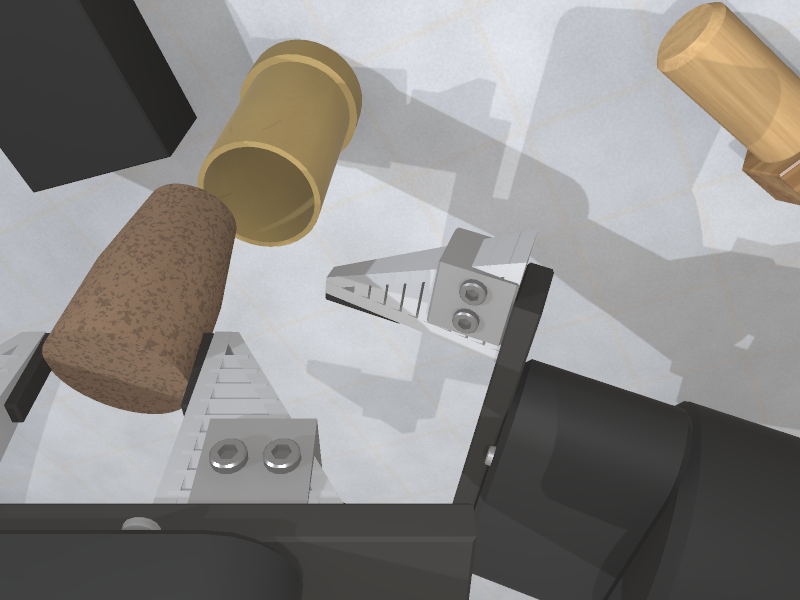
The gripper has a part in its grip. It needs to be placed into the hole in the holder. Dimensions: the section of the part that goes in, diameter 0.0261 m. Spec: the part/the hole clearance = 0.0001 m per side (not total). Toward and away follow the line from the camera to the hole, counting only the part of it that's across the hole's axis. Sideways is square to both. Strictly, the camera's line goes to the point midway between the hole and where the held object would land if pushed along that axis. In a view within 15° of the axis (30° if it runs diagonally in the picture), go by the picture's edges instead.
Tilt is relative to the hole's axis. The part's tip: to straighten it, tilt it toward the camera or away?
Away, by 10°.
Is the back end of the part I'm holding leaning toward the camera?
No.
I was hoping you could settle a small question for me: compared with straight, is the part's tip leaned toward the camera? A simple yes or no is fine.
Yes
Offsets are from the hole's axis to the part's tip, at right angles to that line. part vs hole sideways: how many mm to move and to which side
11.0 mm, right
